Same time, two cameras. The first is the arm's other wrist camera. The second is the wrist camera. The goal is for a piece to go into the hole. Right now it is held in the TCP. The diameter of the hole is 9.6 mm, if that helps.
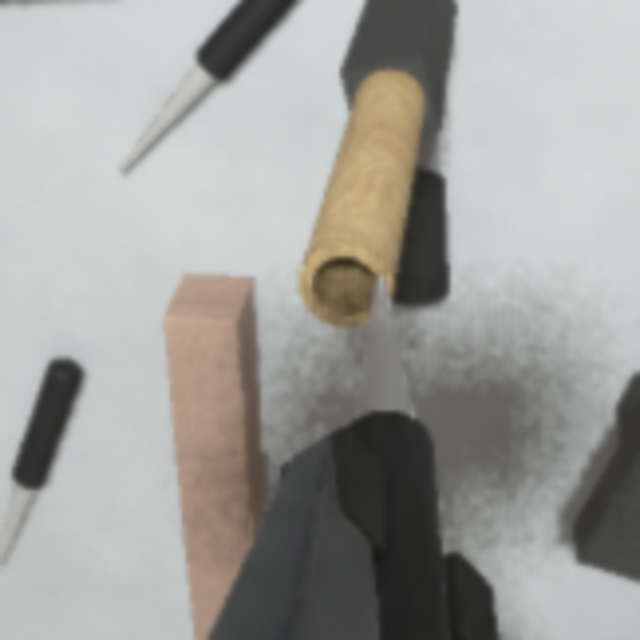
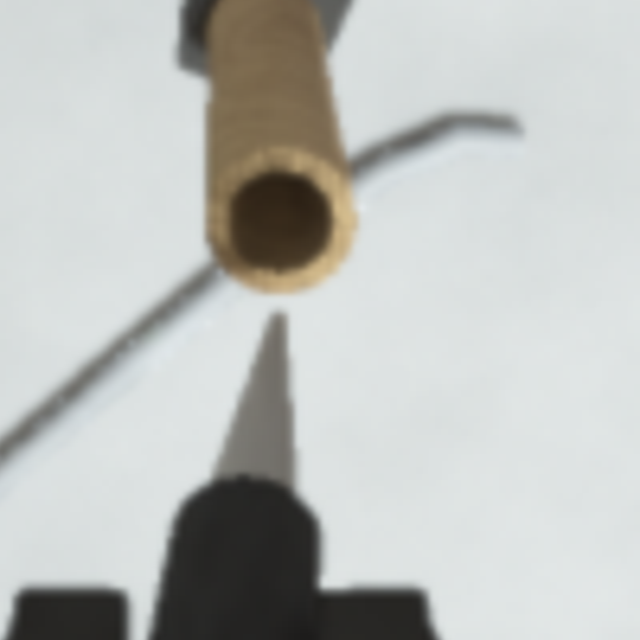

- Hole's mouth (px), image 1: [345, 286]
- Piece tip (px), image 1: [380, 282]
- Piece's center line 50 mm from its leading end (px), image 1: [387, 499]
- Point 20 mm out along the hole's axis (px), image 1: [328, 355]
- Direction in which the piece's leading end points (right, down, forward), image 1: [-0.04, -0.32, 0.94]
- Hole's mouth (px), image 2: [280, 222]
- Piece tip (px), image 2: [278, 317]
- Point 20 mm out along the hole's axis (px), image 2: [286, 295]
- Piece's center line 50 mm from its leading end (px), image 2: [236, 610]
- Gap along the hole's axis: 5.8 mm
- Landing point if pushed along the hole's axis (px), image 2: [276, 295]
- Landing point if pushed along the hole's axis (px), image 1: [384, 263]

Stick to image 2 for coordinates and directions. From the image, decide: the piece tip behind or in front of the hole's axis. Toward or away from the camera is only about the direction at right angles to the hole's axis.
Behind

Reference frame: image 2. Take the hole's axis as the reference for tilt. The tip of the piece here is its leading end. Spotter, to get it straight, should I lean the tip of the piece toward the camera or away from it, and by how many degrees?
Away from the camera, 4°

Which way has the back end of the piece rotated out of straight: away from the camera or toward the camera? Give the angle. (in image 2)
Away from the camera, 4°

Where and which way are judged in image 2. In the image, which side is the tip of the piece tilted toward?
Right

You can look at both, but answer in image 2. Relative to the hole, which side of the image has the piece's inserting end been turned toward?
Right
